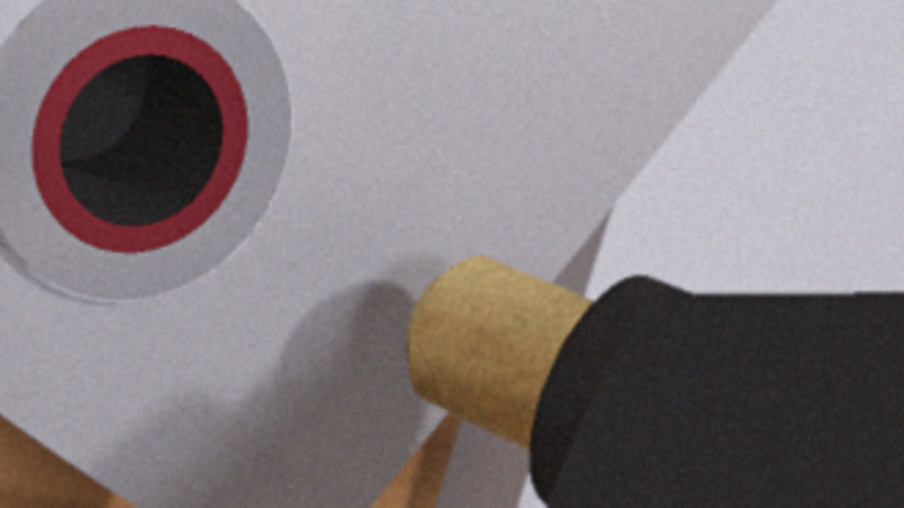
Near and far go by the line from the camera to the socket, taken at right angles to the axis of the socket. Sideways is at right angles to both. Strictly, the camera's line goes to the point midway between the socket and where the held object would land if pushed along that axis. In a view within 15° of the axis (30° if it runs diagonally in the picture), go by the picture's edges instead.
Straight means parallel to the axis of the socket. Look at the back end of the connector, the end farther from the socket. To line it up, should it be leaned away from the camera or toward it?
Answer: Toward it

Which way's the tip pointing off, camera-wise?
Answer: Toward the camera.

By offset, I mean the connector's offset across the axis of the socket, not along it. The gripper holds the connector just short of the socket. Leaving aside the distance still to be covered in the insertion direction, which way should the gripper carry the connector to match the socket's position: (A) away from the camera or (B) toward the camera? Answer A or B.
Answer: B

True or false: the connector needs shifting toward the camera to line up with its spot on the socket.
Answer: True
